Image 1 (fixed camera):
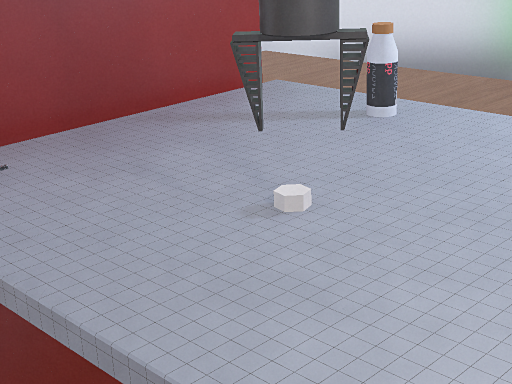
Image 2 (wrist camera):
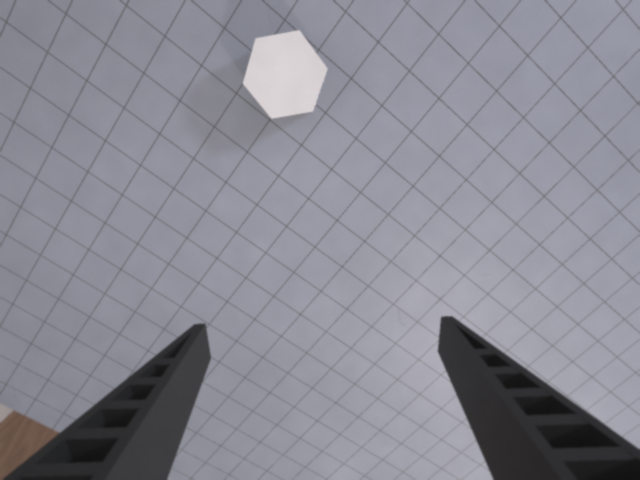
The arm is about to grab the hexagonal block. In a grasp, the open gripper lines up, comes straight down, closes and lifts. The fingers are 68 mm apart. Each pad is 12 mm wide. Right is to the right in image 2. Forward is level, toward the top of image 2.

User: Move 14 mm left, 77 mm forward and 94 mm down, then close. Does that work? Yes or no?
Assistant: Yes

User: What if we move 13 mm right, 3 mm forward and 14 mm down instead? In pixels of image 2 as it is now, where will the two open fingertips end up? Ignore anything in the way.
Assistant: (259, 308) and (466, 301)

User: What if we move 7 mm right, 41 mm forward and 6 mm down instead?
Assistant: (225, 199) and (474, 192)
